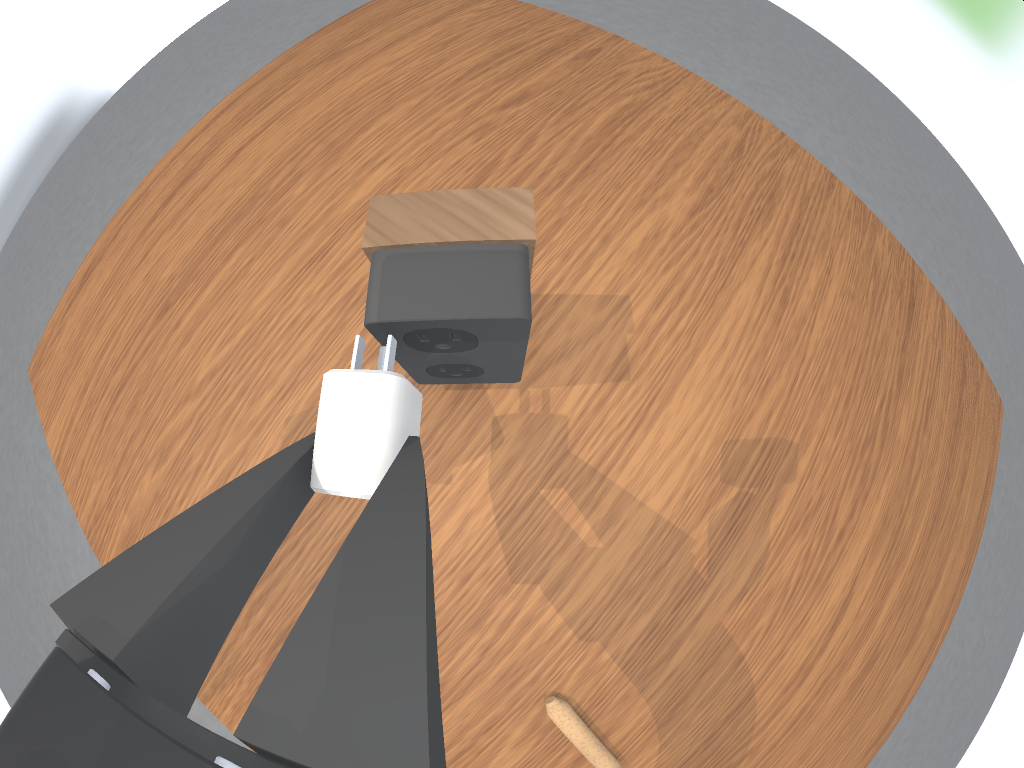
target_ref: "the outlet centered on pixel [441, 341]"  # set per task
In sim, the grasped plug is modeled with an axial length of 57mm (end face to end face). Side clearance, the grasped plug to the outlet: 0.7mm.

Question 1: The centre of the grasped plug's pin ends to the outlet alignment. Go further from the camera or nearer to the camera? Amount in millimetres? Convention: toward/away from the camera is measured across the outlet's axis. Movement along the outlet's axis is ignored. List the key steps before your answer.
Leading end at (381, 342), outlet at (441, 341)
Gap along the axis ≈ 3.5 mm
Pushed straight in, it lands at (381, 333)
Its miss has a component of 6.0 px nearer to the camera
Scale that way ≈ 0.83 px/mm
Offset = 6.0 / 0.83 = 7.2 mm
Answer: 7.2 mm further

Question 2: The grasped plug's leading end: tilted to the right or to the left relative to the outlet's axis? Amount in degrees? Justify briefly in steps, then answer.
Leading end at (381, 342)
50 mm back along its center line: (365, 476)
If it were straight, that would be at (376, 476)
The difference has a component of 10.5 px to the left
At about 2.76 px/mm, that's 10.5 / 2.76 = 3.8 mm
Its rear end leans asin(3.8 / 50) = 4° that way, so its leading end points to the right
Answer: 4 degrees right

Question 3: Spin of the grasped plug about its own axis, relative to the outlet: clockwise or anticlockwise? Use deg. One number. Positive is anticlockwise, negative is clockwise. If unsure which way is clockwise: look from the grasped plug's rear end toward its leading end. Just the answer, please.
3
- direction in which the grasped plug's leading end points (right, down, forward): [0.05, -0.97, 0.25]
